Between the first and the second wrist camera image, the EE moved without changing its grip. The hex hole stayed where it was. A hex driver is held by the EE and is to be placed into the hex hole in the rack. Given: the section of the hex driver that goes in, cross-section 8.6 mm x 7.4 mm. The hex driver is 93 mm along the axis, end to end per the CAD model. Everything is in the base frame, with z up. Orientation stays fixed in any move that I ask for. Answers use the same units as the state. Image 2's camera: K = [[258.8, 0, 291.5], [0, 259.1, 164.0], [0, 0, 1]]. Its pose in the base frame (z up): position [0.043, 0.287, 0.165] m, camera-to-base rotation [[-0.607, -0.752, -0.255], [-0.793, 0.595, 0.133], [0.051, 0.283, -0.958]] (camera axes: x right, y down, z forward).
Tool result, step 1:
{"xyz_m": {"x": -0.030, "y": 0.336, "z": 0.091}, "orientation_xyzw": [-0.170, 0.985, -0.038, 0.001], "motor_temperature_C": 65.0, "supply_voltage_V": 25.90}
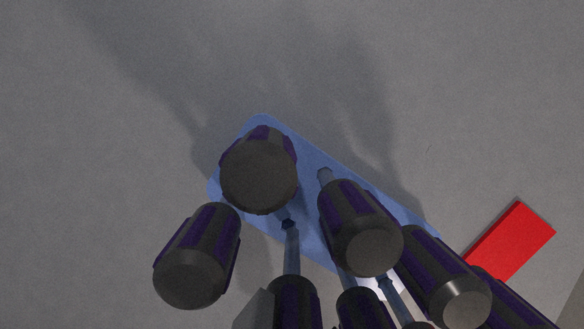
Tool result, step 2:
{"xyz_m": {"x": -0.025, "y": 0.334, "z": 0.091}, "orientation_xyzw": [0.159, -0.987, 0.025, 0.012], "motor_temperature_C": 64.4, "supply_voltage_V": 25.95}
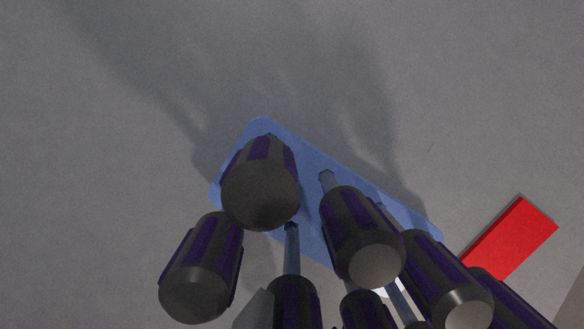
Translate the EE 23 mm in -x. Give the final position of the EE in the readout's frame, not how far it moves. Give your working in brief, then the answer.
Now at {"x": -0.025, "y": 0.334, "z": 0.091}
Move by {"x": -0.023, "y": 0.000, "z": 0.000}
x: -0.025 - 0.023 = -0.048
y: 0.334 + 0.000 = 0.334
z: 0.091 + 0.000 = 0.091
Final answer: {"x": -0.048, "y": 0.334, "z": 0.091}
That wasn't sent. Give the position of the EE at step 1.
{"x": -0.030, "y": 0.336, "z": 0.091}
